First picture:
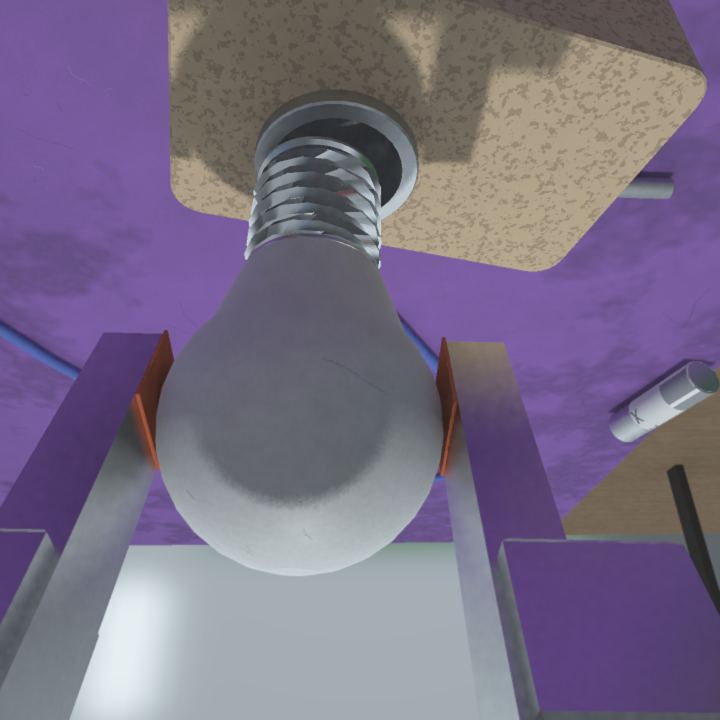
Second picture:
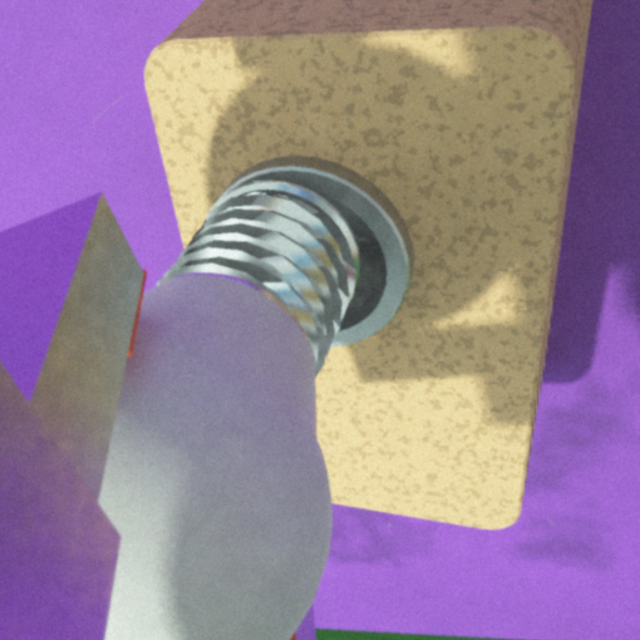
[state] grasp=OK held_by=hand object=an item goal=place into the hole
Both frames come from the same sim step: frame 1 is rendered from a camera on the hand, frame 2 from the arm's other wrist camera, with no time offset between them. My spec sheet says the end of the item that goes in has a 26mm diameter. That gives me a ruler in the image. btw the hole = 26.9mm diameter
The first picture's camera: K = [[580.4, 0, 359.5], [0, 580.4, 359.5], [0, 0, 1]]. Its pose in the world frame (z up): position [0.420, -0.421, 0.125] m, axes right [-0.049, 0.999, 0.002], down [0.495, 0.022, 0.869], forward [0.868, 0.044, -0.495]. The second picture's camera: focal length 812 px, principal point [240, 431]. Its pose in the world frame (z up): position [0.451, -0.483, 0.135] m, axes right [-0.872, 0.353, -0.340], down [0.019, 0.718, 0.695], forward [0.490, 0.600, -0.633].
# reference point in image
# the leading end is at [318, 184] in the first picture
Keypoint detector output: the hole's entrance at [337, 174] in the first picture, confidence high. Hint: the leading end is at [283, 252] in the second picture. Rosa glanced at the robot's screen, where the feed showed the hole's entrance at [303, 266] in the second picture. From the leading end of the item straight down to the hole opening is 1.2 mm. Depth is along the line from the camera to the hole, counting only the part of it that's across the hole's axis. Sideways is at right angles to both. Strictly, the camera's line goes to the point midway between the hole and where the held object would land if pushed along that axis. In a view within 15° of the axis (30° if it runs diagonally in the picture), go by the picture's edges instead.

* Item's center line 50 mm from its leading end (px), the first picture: [304, 402]
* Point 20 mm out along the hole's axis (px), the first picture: [335, 249]
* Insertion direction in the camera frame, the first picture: [0.00, -0.87, 0.50]
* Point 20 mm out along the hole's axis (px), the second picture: [262, 345]
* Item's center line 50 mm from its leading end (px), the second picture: [149, 484]
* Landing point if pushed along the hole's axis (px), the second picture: [285, 247]
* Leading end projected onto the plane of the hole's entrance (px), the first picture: [319, 180]

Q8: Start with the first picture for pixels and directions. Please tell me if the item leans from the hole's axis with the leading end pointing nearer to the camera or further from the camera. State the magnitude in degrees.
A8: 0°

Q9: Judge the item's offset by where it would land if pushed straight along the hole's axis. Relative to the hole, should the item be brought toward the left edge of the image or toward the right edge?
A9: It should be brought toward the right edge.

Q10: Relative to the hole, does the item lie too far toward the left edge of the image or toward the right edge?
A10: It lies too far toward the left edge.

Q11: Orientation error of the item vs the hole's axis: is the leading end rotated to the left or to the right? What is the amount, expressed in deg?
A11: Right, 1°

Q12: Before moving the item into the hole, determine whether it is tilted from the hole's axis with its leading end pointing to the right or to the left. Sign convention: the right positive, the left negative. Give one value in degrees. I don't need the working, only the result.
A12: +1

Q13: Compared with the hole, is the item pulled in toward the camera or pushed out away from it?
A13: Pushed out

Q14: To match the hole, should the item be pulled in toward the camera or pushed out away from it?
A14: Pulled in
